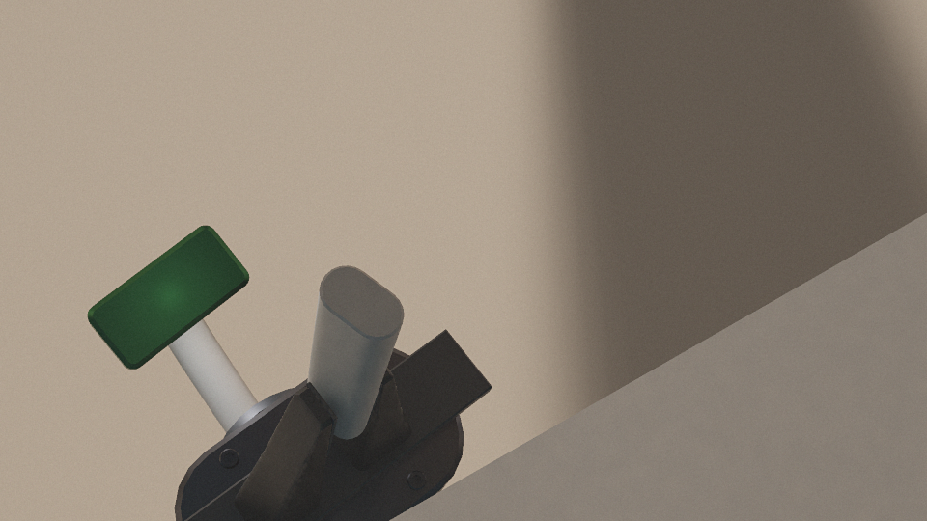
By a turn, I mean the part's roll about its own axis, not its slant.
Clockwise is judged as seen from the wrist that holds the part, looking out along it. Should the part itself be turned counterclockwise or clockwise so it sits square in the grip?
Counterclockwise

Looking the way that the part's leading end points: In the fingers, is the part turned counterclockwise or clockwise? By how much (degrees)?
Clockwise, 15°

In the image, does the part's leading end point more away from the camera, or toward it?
Toward

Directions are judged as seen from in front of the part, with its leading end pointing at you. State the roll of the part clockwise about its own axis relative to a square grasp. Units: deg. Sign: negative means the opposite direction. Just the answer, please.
-15

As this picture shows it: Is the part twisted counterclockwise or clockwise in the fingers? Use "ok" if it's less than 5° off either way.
Counterclockwise
